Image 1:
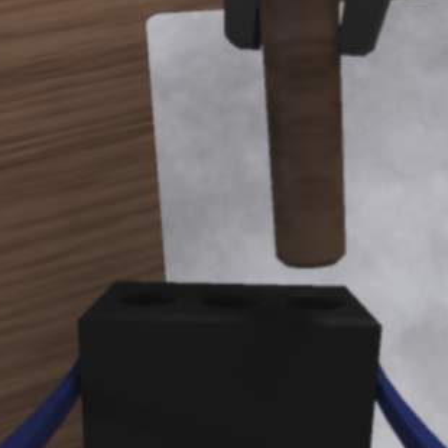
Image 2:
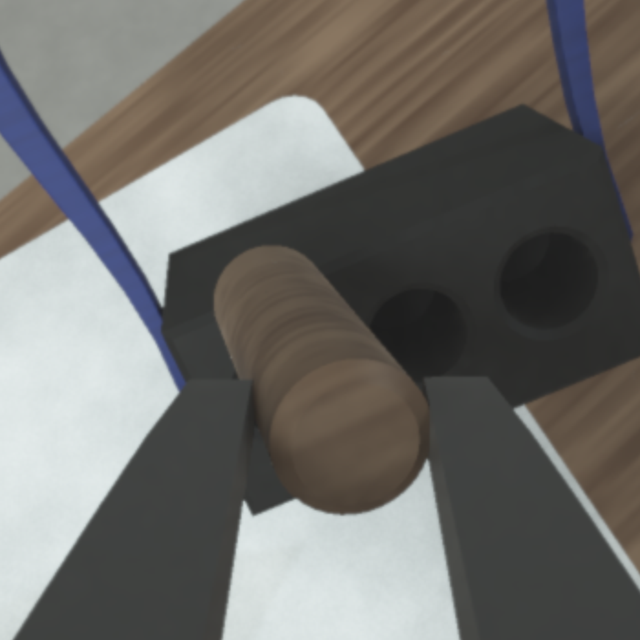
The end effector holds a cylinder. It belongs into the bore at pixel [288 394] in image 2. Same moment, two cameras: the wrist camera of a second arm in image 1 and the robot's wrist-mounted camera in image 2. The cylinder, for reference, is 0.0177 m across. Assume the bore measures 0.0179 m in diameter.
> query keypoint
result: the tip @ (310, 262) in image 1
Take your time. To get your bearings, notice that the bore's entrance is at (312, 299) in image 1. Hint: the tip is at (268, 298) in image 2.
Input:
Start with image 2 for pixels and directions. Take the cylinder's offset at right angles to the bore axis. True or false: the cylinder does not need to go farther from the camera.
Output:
False
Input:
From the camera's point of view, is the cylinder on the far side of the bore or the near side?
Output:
The near side
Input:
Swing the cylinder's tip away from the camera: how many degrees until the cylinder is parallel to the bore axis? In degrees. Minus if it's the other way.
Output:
-2.7
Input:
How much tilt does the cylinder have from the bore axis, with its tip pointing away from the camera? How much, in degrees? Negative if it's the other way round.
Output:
2.7
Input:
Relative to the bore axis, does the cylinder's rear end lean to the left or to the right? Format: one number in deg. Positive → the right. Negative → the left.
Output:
5.6
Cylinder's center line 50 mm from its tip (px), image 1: (301, 49)
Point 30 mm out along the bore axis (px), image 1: (318, 200)
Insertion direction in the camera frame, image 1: [-0.02, 0.98, 0.22]
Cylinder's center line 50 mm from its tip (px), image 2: (329, 401)
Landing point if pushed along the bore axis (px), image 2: (263, 269)
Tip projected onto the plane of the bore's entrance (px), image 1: (307, 322)
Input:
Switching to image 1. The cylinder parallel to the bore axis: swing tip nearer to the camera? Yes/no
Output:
Yes
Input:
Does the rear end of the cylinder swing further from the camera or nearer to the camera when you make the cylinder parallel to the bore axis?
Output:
Further
